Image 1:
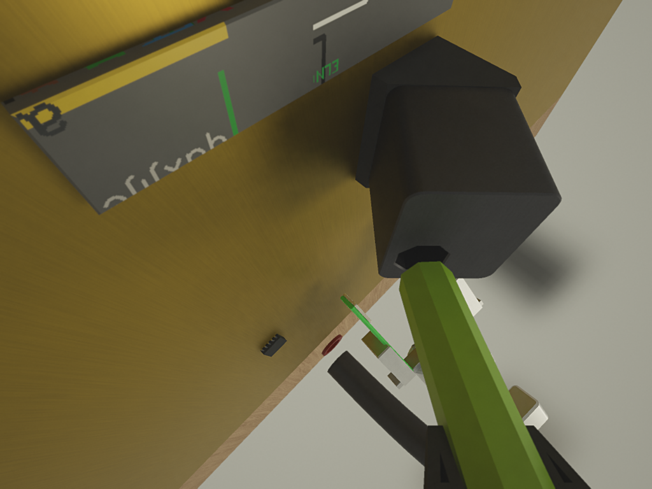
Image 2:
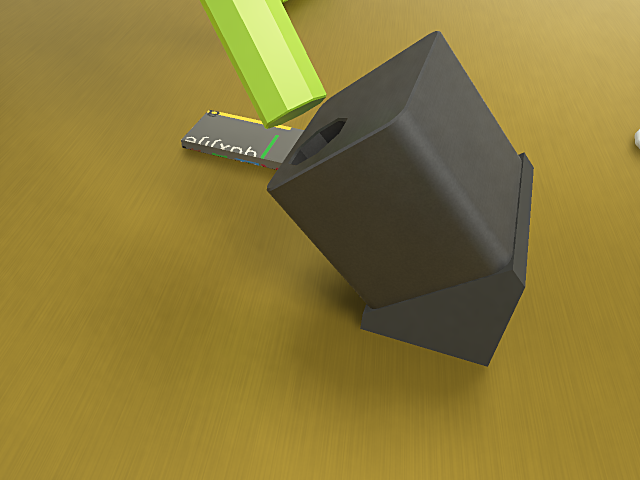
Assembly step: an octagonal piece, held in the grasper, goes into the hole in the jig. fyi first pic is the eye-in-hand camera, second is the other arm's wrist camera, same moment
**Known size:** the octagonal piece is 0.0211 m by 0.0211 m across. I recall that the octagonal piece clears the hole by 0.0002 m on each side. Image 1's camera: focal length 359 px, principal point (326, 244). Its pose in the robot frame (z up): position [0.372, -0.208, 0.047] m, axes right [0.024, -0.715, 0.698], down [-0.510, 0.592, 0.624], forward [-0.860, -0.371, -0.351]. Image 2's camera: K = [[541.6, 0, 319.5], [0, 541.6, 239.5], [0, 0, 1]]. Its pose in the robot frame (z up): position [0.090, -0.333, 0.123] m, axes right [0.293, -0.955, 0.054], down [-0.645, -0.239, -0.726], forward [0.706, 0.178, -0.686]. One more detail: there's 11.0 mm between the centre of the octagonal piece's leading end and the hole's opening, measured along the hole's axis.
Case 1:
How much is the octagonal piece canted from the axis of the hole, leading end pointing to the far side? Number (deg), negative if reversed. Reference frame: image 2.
-17

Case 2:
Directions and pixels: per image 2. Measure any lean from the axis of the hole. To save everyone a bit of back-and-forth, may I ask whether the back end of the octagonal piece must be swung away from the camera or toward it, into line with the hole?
Toward

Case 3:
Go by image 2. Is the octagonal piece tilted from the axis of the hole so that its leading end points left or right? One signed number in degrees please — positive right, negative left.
-12

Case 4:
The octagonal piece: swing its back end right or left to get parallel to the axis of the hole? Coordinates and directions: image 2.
left

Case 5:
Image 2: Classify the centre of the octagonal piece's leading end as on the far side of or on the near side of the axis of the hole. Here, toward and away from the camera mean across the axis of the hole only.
far side

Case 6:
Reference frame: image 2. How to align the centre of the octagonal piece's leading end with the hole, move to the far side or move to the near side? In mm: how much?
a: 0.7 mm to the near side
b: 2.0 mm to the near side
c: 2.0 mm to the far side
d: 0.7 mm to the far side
b

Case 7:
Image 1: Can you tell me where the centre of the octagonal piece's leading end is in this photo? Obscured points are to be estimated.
(424, 280)

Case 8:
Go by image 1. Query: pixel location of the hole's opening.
(421, 259)

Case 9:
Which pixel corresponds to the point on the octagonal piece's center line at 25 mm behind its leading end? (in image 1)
(442, 327)

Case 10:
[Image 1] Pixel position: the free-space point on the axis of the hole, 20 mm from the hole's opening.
(429, 301)

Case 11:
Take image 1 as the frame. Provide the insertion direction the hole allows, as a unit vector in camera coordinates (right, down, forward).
[-0.02, -0.85, 0.52]

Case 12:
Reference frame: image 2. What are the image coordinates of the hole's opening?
(317, 141)

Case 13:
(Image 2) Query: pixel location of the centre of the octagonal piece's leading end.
(296, 113)

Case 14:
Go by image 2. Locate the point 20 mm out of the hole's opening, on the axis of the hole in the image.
(277, 91)

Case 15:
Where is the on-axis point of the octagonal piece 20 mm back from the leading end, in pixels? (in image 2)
(267, 55)

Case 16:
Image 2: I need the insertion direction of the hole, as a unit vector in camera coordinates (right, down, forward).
[0.61, 0.70, 0.36]

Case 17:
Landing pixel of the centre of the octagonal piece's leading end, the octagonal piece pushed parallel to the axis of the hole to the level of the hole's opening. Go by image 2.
(317, 139)

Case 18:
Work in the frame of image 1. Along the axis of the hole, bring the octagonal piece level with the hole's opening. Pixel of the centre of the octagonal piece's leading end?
(420, 257)

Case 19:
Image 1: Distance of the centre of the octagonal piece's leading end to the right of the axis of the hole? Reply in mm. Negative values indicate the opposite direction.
-0.2
